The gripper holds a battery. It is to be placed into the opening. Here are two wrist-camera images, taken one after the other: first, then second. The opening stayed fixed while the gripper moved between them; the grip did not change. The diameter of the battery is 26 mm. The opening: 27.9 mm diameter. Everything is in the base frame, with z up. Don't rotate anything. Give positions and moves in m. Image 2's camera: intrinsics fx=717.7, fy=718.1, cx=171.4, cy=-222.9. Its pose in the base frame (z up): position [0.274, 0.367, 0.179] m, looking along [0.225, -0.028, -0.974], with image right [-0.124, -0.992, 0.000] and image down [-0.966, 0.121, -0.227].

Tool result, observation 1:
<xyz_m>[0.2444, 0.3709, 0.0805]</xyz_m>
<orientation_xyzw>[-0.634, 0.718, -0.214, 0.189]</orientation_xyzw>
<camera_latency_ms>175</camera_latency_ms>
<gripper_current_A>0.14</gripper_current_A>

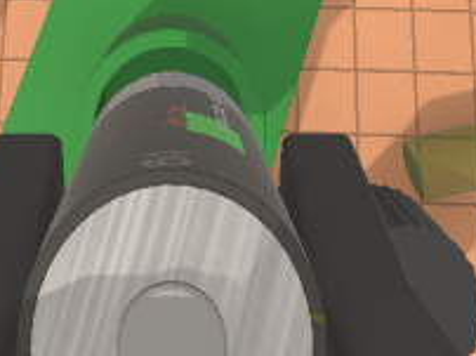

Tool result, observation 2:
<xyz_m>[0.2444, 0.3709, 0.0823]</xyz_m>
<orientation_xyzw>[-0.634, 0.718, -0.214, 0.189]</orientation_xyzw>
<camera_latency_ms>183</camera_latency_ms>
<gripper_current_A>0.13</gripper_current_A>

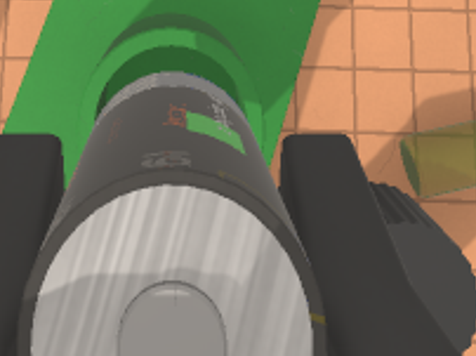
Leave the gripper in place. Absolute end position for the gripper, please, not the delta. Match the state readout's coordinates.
[0.2444, 0.3709, 0.0823]
